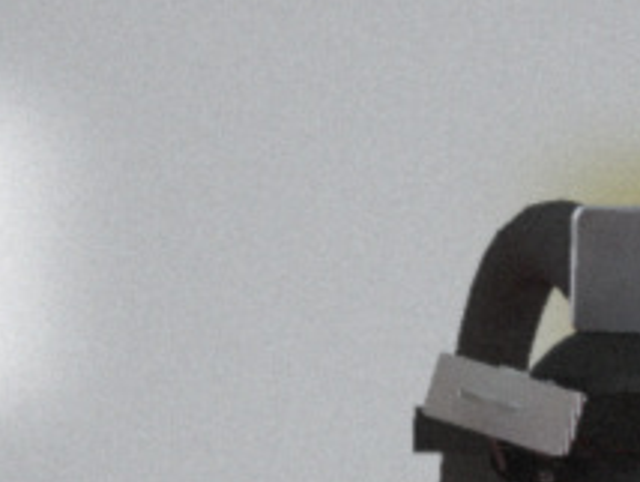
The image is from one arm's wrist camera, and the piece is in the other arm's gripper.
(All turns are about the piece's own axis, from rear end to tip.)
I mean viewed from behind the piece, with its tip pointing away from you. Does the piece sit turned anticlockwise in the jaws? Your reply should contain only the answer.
Yes

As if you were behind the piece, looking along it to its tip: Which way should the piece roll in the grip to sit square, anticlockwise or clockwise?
Clockwise

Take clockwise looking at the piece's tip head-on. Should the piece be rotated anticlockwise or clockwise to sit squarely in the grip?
Anticlockwise

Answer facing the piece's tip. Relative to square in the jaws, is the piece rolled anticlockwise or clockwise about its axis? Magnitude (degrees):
Clockwise, 17°
